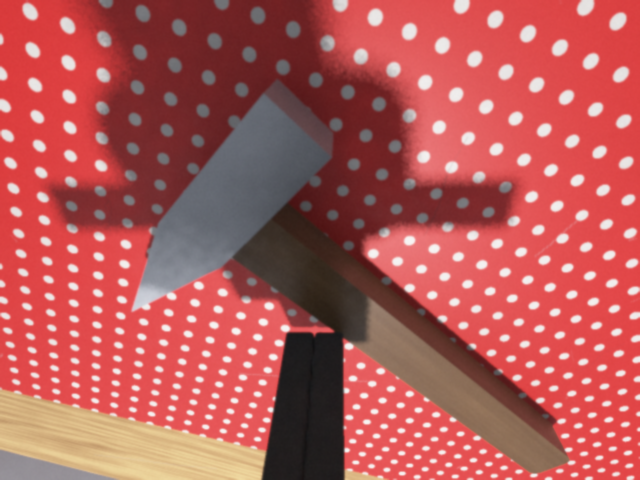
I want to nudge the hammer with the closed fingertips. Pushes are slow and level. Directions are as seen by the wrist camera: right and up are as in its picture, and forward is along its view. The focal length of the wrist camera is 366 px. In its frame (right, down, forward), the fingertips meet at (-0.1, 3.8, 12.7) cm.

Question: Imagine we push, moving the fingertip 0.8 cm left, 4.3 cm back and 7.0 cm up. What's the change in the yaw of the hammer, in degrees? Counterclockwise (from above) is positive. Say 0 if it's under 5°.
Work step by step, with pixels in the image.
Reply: The push goes from (315, 349) to (279, 100).
In the image, it goes mostly up.
The center of mass is at (259, 224). Projected to the push's height, it's at (255, 234).
The push's line passes right of the center of mass.
Pushing up, right of the center of mass, turns it counterclockwise.
Answer: 27
